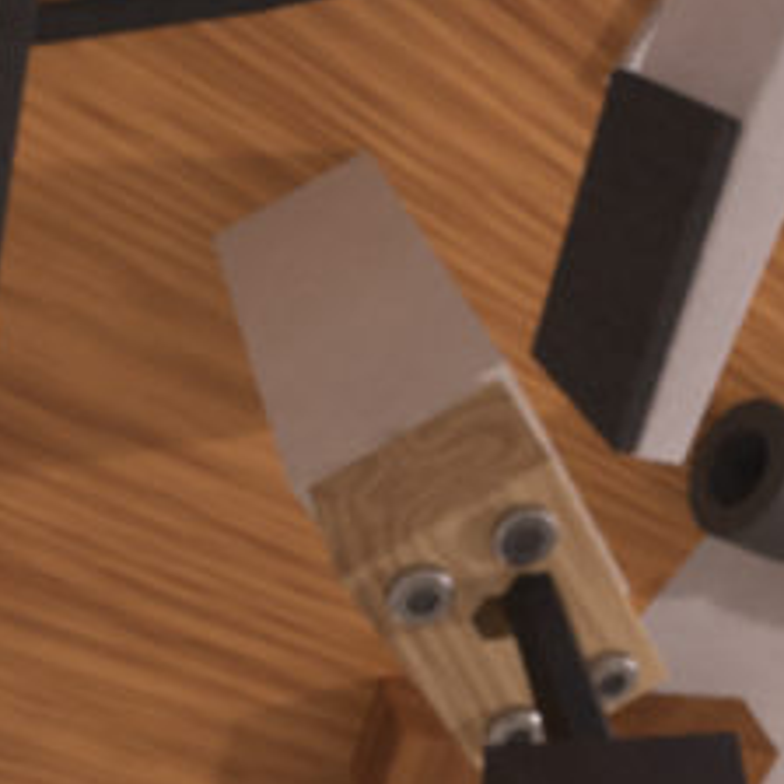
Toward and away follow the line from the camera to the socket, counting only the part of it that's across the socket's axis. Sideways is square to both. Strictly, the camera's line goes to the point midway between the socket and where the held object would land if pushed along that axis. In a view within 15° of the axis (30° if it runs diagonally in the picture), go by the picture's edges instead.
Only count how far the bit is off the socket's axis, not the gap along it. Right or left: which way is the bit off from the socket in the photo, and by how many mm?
Right, 4 mm
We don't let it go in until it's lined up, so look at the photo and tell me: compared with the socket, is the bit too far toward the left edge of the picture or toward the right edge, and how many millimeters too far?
Toward the right edge, 4 mm
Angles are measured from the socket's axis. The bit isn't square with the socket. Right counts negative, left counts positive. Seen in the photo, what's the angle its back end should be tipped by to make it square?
-6°
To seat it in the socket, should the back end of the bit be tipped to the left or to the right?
right
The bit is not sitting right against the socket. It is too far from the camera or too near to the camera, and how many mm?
Too near to the camera, by 1 mm.
